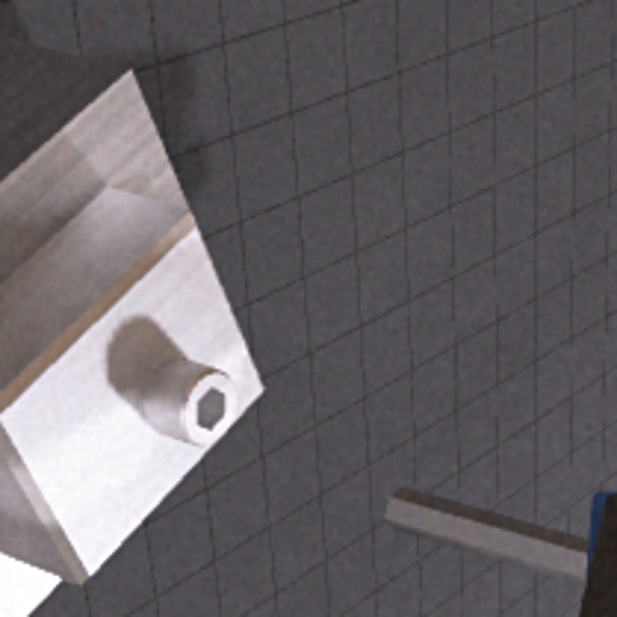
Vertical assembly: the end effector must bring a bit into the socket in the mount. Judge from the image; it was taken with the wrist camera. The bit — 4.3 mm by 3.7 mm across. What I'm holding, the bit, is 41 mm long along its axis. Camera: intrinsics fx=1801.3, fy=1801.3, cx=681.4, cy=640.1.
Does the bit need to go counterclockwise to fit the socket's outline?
Yes
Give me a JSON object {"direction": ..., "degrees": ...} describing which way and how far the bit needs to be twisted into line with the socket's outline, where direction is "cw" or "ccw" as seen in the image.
{"direction": "ccw", "degrees": 15}
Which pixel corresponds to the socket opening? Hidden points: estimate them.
[211, 409]
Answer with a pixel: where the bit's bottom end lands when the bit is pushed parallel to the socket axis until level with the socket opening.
[186, 434]
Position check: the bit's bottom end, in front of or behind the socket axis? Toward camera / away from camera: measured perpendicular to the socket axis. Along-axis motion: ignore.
in front
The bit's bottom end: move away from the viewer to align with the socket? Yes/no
yes
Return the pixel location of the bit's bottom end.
[396, 507]
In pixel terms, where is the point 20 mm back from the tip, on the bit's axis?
[567, 557]
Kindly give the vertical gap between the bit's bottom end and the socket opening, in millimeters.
27 mm
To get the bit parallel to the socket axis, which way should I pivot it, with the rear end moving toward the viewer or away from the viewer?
away
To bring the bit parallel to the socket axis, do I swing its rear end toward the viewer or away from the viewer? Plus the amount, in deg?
away, 4°
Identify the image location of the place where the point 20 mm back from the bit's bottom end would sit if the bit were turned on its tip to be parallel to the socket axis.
[571, 568]
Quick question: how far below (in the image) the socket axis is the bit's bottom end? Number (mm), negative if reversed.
3
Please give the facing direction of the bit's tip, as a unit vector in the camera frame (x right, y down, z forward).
[-0.85, -0.26, 0.45]
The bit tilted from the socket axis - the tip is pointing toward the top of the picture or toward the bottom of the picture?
down
